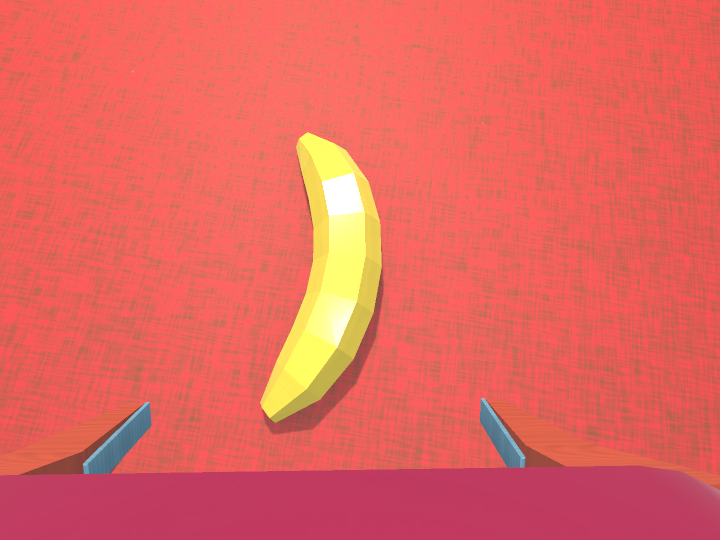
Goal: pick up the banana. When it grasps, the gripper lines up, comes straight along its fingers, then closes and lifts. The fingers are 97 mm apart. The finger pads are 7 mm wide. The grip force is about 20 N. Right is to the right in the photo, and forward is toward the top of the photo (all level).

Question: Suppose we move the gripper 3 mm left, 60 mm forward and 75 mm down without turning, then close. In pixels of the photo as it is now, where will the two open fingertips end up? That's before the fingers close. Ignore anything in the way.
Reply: (226, 282) and (422, 281)

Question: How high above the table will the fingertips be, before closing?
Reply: 14 mm

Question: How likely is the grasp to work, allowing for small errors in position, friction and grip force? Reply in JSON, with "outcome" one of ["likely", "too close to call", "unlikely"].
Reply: {"outcome": "too close to call"}

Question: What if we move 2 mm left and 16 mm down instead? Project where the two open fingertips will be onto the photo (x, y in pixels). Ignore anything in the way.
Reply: (167, 412) and (462, 408)

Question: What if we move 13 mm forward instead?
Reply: (157, 367) and (476, 363)
